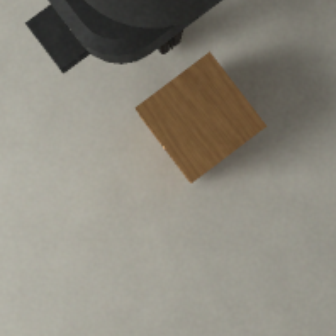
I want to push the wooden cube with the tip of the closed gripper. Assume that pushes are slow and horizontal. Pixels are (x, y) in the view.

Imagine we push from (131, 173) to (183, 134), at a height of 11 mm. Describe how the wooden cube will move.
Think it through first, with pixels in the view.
In the view, it goes mostly right.
The center of mass is at (199, 121).
The push's line passes through the center of mass.
Pushing right, through the center of mass, slides it with almost no turn.
Answer: It slides along with almost no turn.
